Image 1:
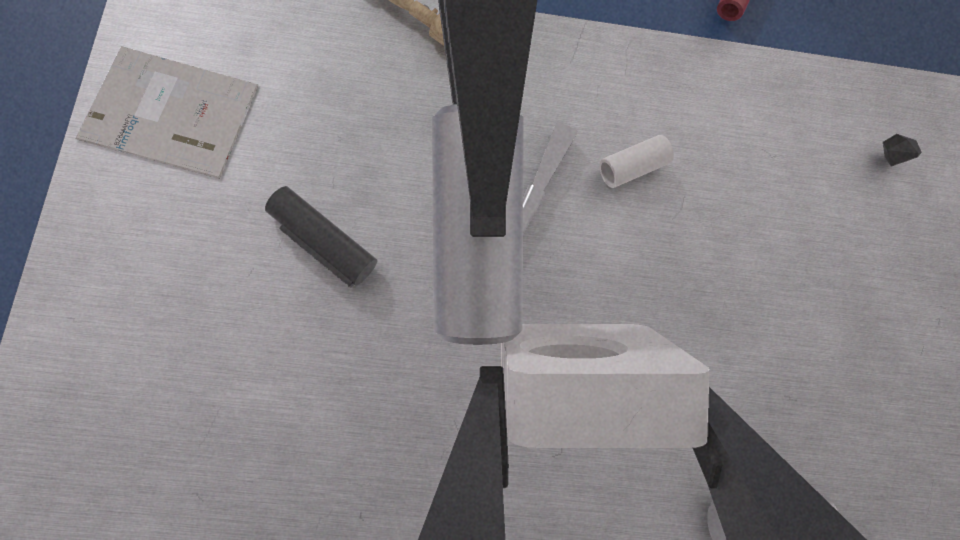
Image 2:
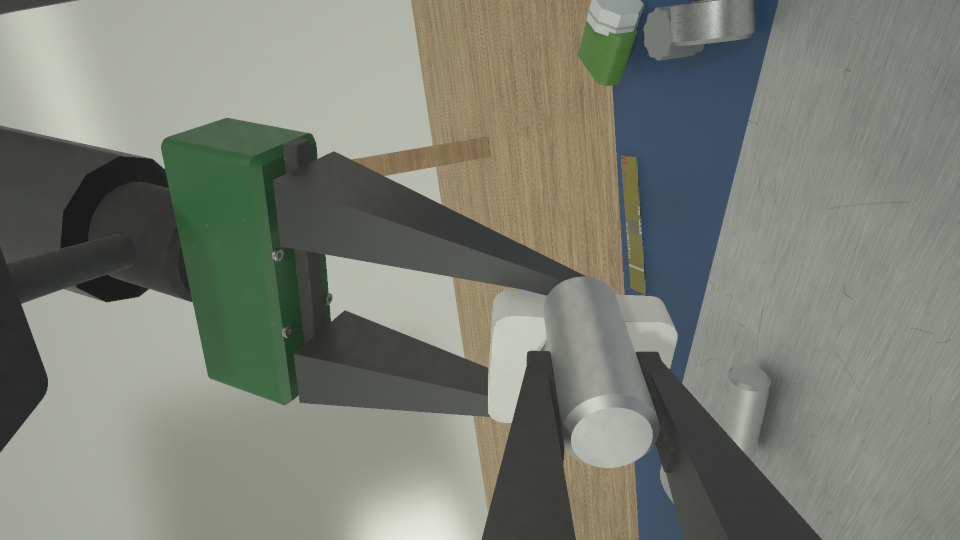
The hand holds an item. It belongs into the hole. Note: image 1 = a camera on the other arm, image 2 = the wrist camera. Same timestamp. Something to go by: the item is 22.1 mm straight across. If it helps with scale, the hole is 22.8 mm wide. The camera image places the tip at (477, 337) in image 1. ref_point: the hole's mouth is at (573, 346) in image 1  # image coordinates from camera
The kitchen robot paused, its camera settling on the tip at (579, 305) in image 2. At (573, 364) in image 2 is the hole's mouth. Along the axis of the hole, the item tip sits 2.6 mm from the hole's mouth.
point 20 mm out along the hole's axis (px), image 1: (574, 266)
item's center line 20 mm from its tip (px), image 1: (477, 256)
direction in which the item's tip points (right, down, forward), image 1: [0.00, 1.00, 0.09]
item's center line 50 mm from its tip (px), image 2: (607, 421)
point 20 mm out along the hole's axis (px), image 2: (581, 406)
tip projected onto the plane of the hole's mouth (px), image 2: (578, 300)
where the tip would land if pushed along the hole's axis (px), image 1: (477, 347)

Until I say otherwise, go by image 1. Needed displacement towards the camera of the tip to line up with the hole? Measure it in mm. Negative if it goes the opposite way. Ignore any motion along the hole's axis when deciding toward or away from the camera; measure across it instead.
-3.1

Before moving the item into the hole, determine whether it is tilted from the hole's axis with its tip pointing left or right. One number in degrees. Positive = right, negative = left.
0

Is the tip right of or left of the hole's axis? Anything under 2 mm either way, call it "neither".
left

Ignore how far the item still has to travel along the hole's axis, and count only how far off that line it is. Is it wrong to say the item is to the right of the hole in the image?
Yes
